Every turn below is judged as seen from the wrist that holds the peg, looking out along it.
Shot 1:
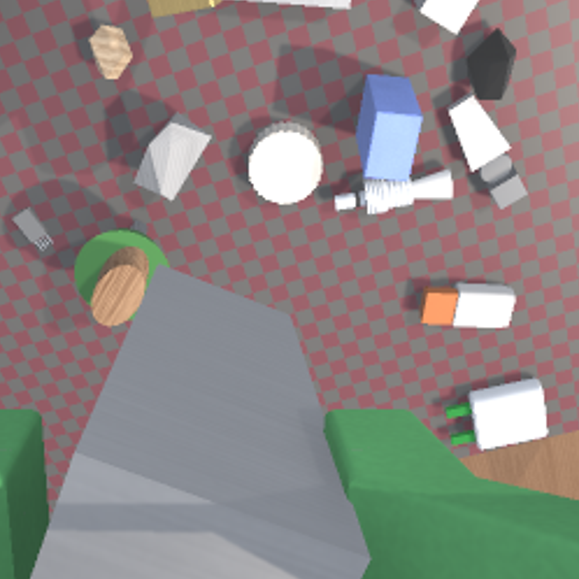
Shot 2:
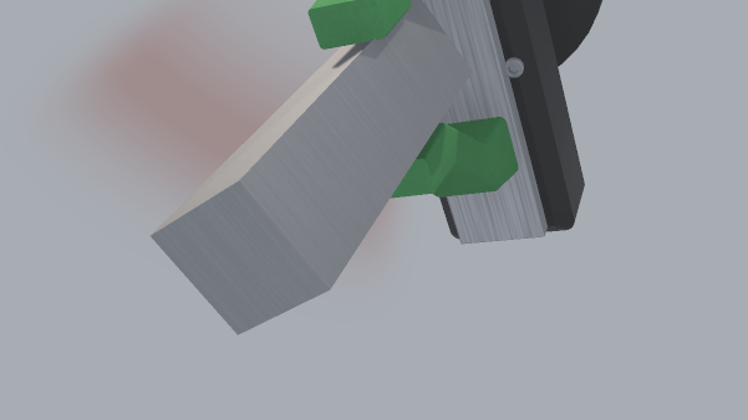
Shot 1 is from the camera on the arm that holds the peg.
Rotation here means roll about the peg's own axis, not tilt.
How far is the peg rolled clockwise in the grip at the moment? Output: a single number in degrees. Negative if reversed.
21

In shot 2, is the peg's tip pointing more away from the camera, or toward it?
toward
